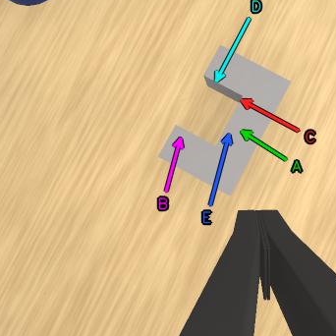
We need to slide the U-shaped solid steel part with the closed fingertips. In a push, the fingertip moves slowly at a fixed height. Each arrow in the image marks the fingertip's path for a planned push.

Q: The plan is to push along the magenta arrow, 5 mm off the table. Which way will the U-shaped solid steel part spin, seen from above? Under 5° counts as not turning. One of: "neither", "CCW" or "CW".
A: CW
